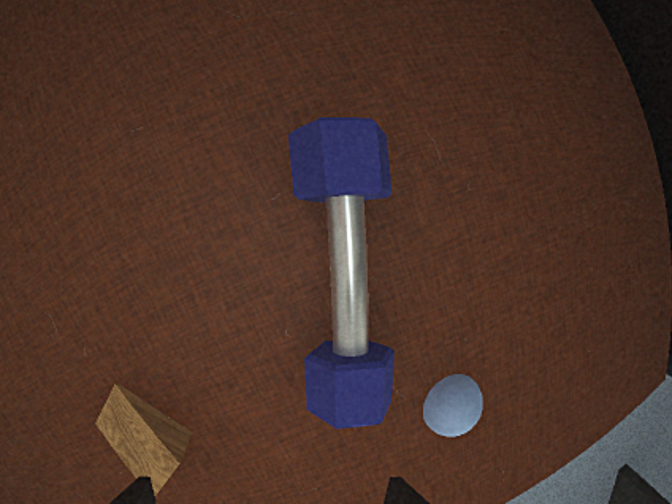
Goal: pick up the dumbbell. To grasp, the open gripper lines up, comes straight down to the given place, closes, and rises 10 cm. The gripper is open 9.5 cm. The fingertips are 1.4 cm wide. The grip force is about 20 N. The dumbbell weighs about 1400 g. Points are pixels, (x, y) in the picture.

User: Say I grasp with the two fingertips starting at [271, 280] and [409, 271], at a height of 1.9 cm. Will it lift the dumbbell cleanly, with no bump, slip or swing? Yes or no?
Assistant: Yes
